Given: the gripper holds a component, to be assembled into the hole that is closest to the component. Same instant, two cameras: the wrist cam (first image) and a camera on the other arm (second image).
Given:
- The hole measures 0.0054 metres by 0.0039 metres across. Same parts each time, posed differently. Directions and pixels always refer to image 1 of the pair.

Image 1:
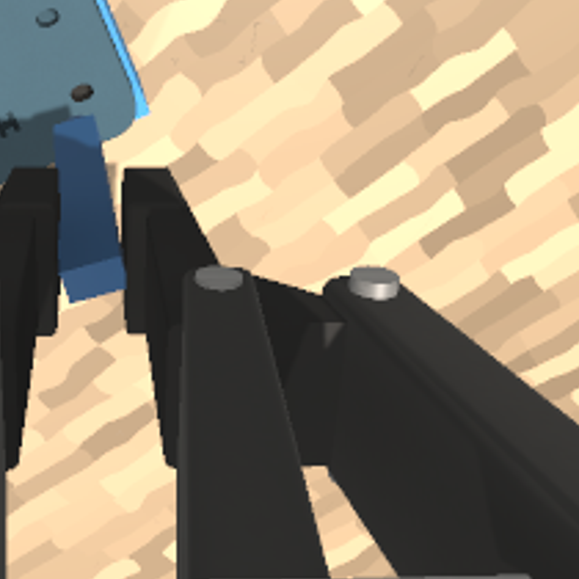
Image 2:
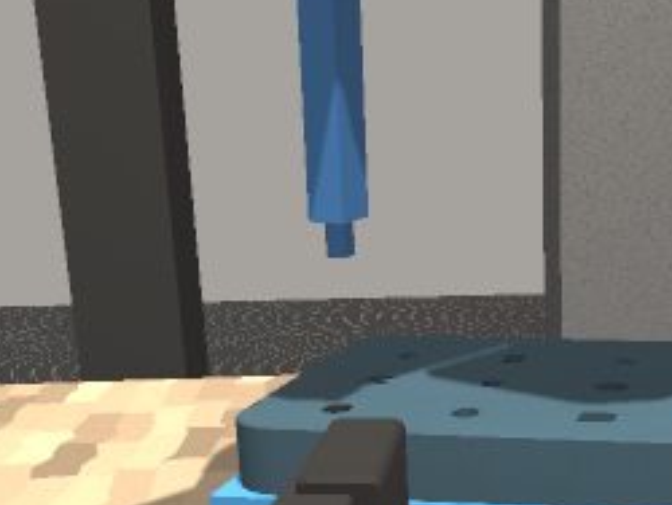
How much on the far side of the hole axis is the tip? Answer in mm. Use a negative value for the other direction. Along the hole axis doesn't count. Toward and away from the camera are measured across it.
-0.9
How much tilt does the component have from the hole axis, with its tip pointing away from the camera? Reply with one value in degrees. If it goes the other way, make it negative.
2
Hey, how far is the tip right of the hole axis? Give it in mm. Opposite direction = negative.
-1.7
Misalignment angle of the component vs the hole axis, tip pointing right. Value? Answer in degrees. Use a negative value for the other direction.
-1
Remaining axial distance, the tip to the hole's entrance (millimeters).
21.7 mm

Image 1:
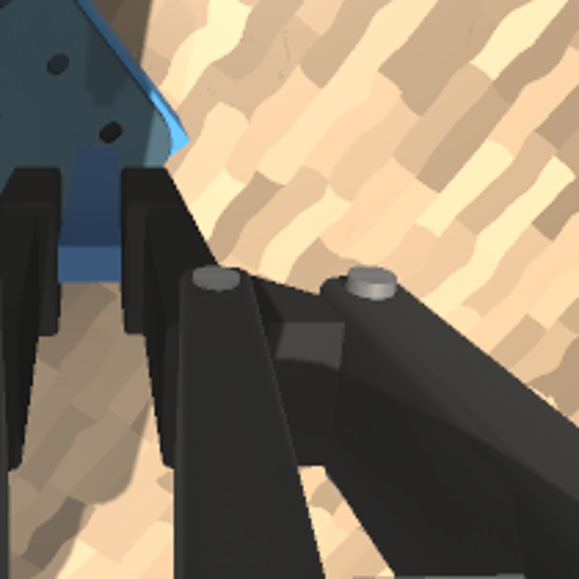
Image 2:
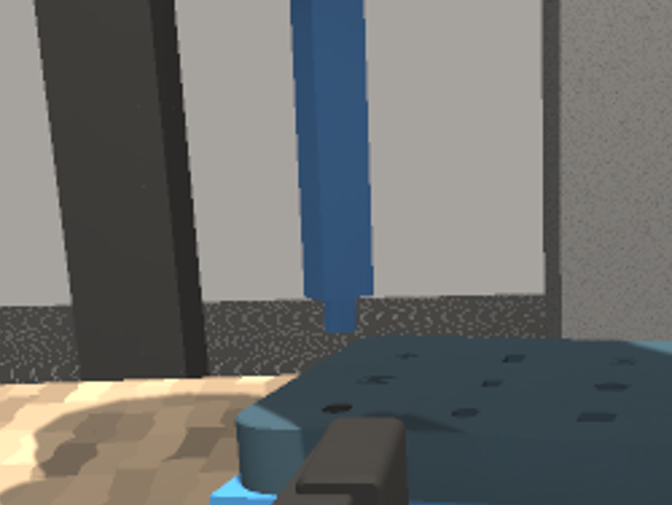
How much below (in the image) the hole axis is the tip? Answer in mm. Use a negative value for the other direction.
1.9
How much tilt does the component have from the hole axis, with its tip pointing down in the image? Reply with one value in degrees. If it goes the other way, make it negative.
1
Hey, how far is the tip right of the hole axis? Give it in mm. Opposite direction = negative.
-2.7
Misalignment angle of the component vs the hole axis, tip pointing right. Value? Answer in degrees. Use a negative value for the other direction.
1
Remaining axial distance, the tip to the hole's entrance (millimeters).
10.6 mm

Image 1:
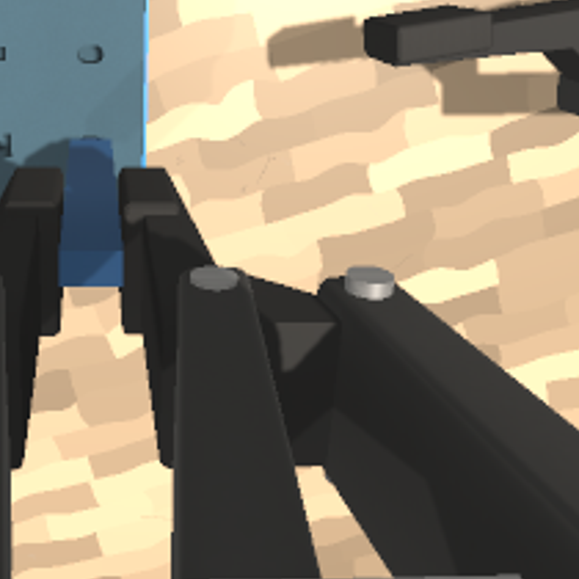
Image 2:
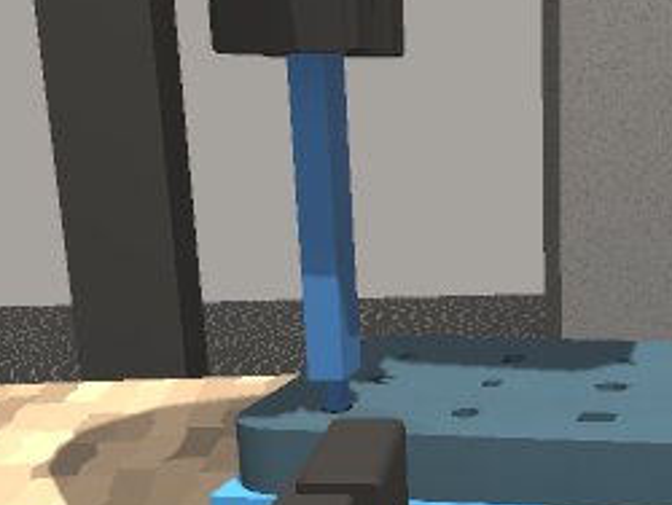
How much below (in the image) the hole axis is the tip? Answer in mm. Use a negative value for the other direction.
0.0
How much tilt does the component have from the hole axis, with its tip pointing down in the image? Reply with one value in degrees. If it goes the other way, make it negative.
0
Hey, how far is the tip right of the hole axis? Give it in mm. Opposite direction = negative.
0.0
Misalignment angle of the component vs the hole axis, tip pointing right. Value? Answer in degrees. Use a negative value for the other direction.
0
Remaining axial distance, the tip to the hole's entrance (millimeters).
0.2 mm

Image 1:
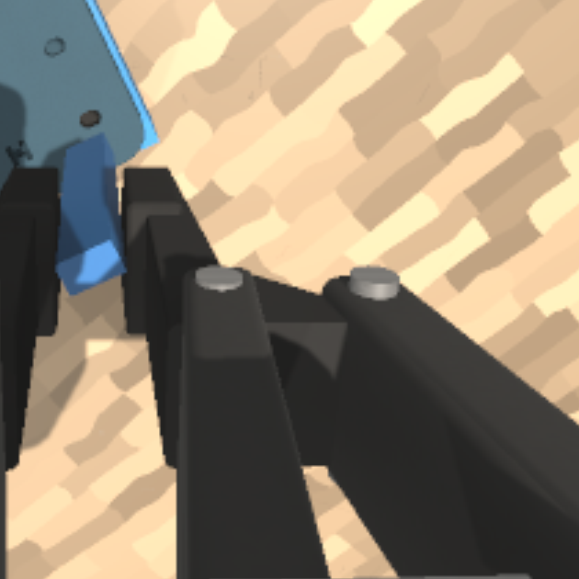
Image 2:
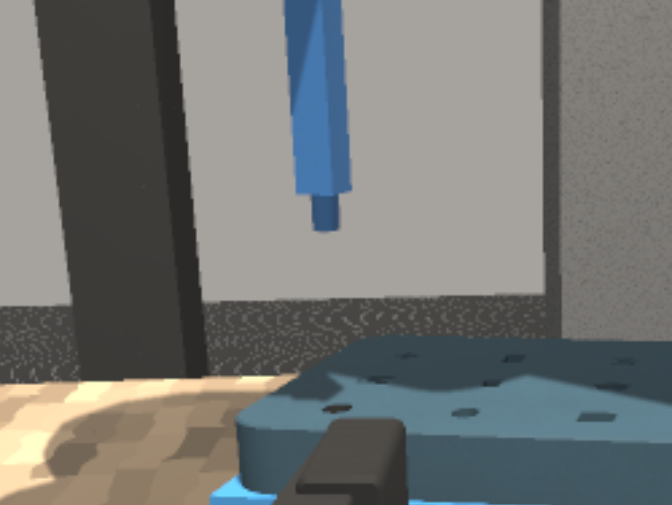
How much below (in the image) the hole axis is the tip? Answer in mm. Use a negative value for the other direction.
0.0
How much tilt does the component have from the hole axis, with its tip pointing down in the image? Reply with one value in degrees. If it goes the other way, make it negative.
0
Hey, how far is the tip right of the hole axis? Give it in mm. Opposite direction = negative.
-0.1
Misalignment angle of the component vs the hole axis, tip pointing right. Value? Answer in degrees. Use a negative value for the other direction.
0
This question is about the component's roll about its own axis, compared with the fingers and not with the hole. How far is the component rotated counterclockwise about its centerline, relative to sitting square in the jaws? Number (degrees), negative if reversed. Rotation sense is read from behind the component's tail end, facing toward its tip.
26
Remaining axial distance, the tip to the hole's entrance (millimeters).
25.3 mm

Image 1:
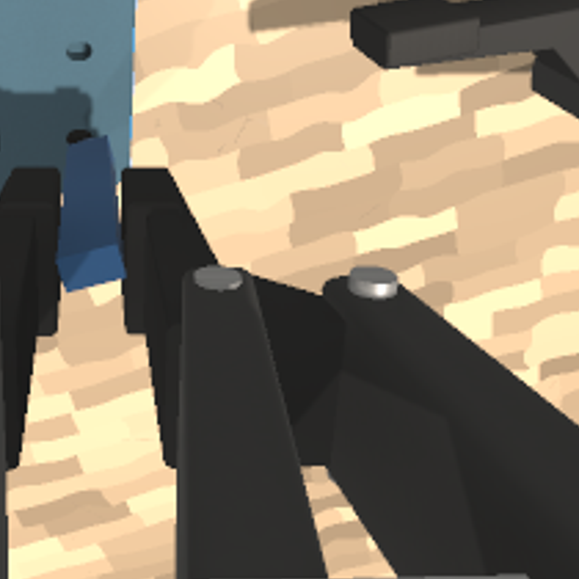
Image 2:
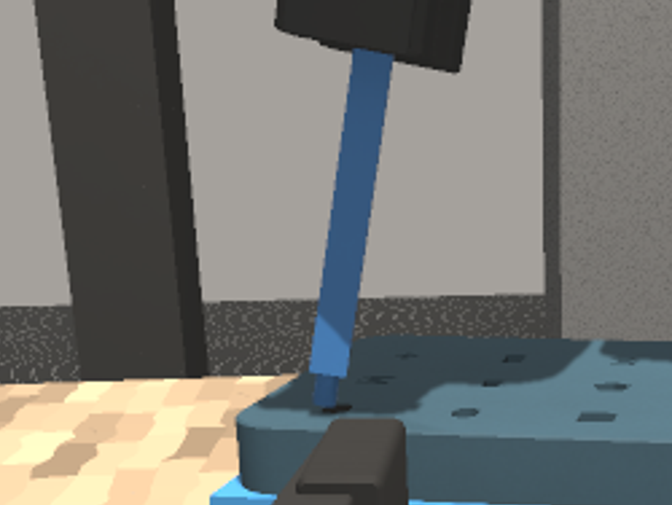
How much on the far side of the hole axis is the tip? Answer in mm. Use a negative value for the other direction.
1.4
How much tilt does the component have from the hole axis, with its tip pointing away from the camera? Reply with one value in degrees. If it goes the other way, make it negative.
11
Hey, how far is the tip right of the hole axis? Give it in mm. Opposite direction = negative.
2.2
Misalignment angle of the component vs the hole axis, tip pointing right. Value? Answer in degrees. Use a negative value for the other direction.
3
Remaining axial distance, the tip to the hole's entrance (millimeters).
1.3 mm

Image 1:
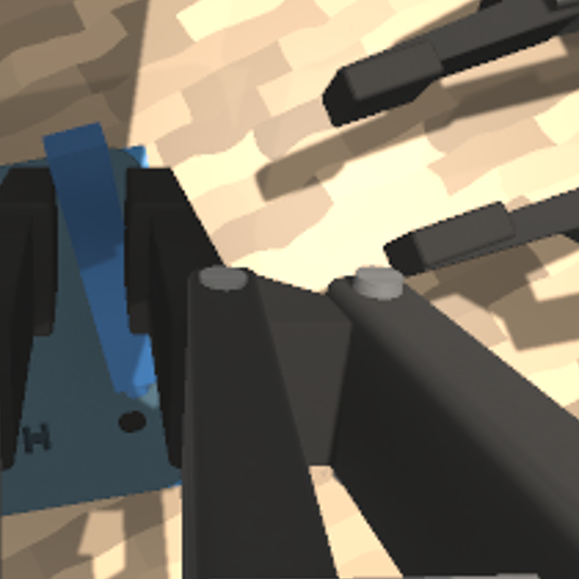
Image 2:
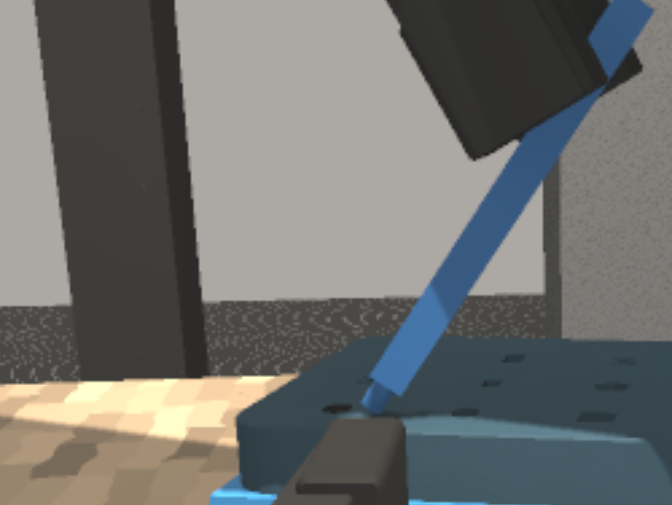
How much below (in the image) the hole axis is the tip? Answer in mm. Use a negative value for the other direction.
-6.1
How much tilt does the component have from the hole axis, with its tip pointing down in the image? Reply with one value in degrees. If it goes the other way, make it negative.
34
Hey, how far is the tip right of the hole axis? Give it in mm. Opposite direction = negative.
1.0
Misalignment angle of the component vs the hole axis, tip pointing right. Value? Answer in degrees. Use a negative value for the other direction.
6
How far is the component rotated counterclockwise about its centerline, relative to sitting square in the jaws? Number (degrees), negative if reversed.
11
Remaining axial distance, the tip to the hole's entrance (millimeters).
1.1 mm
